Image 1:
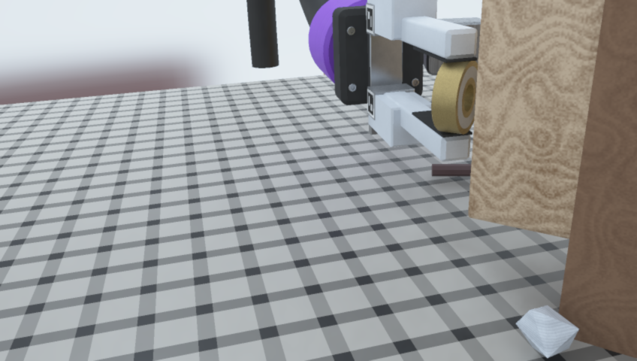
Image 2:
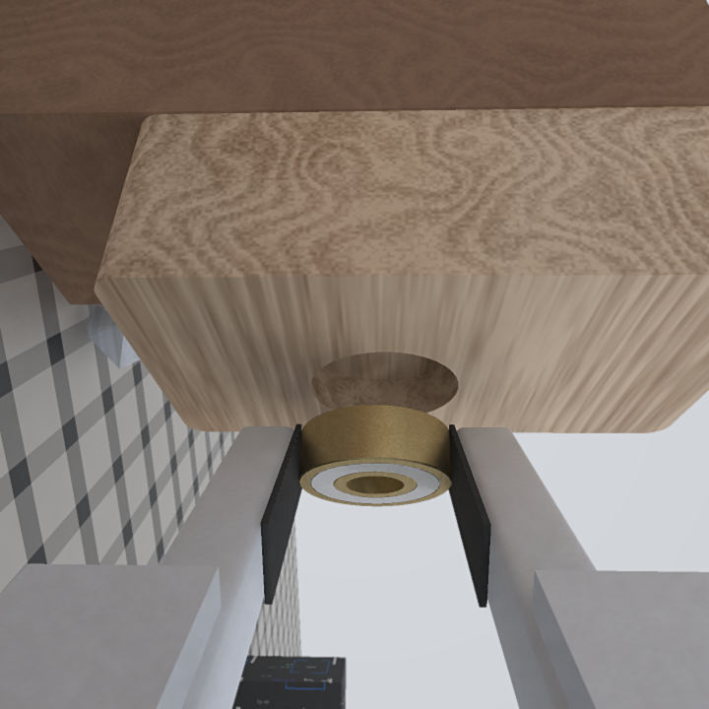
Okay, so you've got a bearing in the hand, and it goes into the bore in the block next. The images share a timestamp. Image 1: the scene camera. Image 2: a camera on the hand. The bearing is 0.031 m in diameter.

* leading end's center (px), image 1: [468, 97]
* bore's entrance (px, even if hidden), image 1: [494, 94]
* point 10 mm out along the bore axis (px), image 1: [470, 92]
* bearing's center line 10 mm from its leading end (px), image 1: [446, 95]
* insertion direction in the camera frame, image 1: [0.84, 0.18, -0.52]
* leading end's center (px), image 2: [375, 436]
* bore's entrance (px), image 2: [384, 389]
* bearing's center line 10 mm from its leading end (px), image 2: [375, 482]
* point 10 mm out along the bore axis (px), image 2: [384, 432]
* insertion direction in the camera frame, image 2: [0.02, -0.87, 0.50]
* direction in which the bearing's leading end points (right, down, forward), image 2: [0.02, -0.87, 0.50]
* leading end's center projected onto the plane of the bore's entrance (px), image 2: [375, 394]
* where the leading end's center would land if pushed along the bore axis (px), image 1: [492, 100]

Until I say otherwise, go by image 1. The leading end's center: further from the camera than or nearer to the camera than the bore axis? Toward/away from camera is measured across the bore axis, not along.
nearer

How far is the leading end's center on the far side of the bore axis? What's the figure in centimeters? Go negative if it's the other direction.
-0.20

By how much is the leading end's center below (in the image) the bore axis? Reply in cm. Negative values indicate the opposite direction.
0.25

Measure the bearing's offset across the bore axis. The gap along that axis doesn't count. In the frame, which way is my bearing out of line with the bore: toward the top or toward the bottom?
bottom
